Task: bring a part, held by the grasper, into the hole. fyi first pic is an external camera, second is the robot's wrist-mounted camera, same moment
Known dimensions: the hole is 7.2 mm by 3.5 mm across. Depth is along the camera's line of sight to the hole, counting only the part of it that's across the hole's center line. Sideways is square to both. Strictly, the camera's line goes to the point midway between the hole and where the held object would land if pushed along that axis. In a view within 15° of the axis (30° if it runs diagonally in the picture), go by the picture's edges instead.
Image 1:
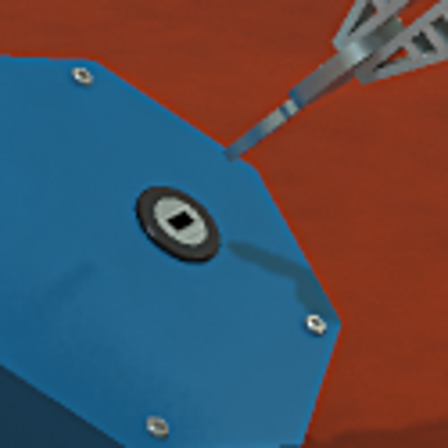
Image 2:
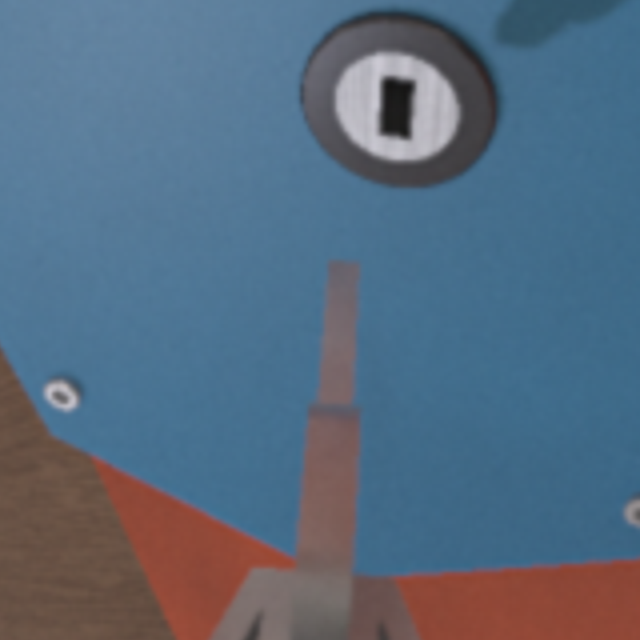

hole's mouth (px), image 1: (180, 221)
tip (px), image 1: (228, 156)
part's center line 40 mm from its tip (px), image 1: (361, 54)
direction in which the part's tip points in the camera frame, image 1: [-0.59, 0.49, 0.64]
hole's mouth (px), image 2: (396, 107)
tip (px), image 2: (343, 269)
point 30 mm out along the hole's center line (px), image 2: (326, 292)
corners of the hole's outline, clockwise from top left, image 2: (381, 74), (416, 79), (411, 140), (377, 135)
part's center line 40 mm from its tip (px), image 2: (319, 624)
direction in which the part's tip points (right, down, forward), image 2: [0.10, -0.65, 0.75]
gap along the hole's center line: 22.4 mm
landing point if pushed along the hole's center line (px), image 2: (393, 136)
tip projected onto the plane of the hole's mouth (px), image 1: (171, 225)
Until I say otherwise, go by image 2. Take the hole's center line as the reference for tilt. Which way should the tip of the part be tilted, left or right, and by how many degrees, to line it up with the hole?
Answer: Right, 11 degrees
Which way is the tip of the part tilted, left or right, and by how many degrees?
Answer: Left, 11 degrees
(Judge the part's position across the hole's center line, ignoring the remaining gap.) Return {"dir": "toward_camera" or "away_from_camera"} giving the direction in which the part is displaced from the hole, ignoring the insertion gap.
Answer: {"dir": "away_from_camera"}
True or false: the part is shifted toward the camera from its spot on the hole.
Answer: False
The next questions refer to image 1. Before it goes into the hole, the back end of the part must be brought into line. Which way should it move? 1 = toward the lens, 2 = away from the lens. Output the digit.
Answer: 2
